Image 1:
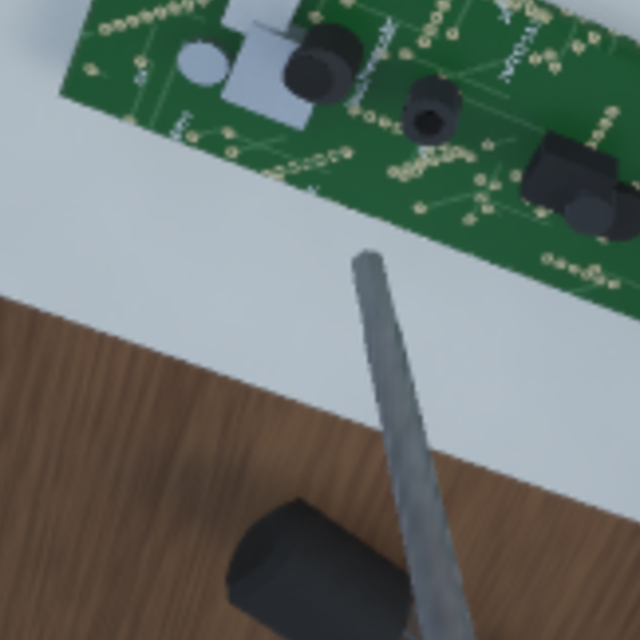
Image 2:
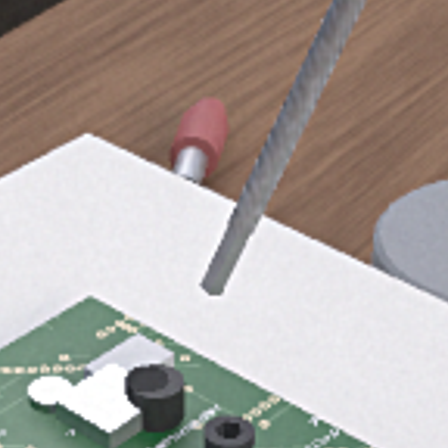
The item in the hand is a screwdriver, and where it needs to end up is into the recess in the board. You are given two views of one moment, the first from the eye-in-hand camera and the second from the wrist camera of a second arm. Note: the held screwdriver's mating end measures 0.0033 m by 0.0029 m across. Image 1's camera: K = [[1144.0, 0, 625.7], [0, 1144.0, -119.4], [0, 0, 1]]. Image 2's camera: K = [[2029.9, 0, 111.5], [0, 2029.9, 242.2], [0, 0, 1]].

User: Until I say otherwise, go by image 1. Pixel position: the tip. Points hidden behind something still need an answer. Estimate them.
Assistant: (366, 261)

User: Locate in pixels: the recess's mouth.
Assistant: (428, 123)

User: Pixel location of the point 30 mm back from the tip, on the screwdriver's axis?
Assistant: (423, 522)

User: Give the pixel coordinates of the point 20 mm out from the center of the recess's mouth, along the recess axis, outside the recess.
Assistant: (394, 243)

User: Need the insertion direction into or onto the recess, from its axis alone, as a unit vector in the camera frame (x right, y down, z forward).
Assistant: [0.01, -0.40, 0.92]

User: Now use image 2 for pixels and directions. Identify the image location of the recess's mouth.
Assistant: (229, 430)

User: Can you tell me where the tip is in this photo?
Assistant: (211, 288)

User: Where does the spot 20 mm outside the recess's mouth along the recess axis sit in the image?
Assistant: (231, 301)

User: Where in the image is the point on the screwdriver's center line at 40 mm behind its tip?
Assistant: (338, 22)

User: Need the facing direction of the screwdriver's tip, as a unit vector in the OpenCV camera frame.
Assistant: [-0.32, 0.74, 0.59]

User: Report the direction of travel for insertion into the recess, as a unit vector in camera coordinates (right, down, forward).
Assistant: [0.01, 0.84, 0.54]

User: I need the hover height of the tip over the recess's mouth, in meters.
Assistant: 0.0218 m

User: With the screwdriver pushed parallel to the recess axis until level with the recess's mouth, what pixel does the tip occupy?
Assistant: (209, 430)

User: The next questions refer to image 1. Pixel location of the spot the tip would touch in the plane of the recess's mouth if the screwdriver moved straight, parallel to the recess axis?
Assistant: (407, 128)

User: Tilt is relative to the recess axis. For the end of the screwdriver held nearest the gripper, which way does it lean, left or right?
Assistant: right

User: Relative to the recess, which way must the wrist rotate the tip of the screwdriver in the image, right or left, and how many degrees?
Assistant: Right, 19 degrees

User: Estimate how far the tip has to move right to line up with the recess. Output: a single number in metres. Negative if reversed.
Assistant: 0.0021

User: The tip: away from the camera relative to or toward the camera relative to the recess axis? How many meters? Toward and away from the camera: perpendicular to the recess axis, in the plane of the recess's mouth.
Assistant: away, 0.0014 m

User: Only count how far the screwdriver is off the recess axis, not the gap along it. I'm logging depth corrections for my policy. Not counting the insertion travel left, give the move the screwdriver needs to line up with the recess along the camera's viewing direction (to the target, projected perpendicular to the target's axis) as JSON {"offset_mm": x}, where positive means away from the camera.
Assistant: {"offset_mm": -1.4}

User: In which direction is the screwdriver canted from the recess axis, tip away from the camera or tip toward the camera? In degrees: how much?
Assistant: away, 7°

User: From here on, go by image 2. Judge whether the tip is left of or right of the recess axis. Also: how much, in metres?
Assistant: left, 0.0025 m

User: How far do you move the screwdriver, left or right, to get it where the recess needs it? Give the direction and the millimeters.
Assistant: 2.5 mm right
